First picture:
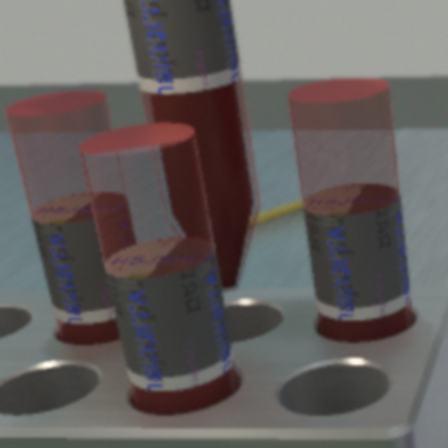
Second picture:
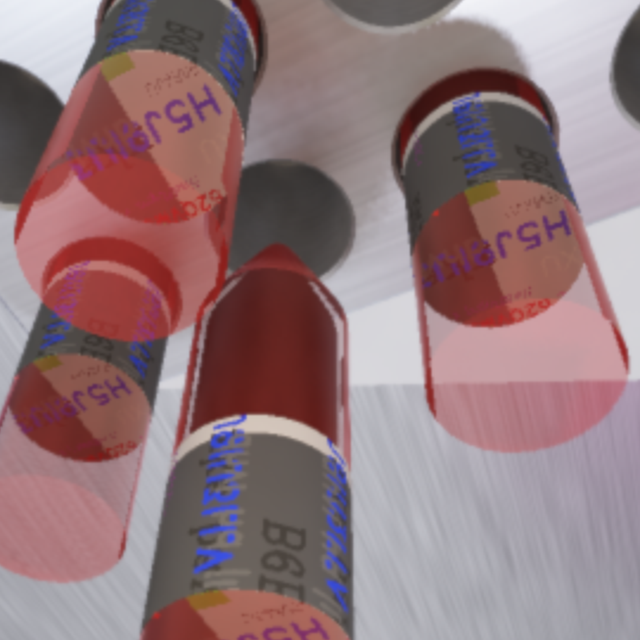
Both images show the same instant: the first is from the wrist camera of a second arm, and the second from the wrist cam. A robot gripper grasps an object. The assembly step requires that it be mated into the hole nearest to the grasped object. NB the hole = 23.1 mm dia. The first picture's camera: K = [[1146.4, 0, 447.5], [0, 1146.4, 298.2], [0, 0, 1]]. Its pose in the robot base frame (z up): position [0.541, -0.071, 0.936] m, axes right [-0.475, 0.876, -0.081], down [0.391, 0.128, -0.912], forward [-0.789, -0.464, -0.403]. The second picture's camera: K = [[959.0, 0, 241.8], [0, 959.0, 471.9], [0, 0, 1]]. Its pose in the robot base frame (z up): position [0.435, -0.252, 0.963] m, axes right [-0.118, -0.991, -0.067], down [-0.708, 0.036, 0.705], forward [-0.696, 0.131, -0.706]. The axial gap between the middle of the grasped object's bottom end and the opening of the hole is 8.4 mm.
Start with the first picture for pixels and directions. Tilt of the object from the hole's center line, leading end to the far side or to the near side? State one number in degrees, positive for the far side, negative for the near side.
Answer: 0

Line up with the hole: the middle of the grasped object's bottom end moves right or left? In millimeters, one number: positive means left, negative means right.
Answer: 0
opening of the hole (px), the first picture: [233, 321]
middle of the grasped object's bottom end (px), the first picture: [227, 288]
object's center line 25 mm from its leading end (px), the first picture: [209, 185]
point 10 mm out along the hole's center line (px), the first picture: [226, 282]
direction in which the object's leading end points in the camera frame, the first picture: [0.08, 0.91, 0.41]
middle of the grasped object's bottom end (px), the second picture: [277, 258]
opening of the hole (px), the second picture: [279, 230]
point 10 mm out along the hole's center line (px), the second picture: [276, 264]
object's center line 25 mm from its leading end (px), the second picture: [269, 358]
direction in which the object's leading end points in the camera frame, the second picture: [0.07, -0.70, 0.71]
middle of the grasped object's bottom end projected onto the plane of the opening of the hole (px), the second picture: [279, 229]
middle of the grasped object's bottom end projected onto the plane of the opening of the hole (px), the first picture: [232, 321]

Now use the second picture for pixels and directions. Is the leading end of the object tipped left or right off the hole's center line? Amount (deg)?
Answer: 0°
